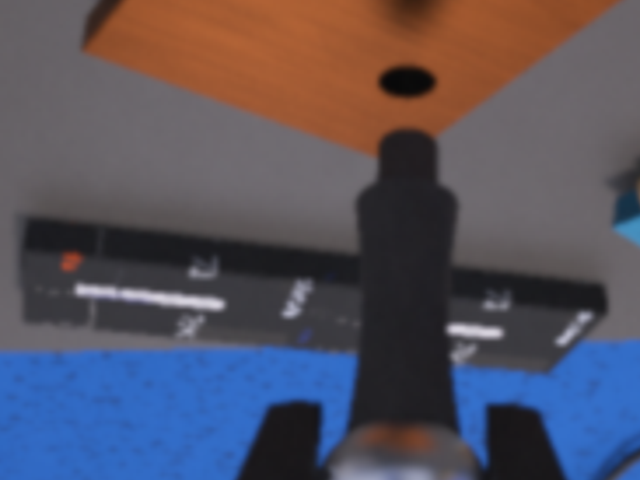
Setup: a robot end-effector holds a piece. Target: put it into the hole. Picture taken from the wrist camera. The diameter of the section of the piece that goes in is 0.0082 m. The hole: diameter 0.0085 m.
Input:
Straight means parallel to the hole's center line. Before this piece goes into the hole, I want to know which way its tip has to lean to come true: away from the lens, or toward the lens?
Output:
Toward the lens
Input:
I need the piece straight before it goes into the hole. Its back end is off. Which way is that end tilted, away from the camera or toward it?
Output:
Toward the camera.
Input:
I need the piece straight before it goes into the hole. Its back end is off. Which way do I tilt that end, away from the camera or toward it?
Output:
Away from the camera.
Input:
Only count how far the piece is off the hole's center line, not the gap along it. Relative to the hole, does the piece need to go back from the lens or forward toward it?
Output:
Back from the lens, 2.0 mm.
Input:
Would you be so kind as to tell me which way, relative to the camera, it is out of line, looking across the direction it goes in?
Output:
Toward the camera
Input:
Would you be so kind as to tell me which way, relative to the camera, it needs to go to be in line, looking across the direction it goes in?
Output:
Away from the camera
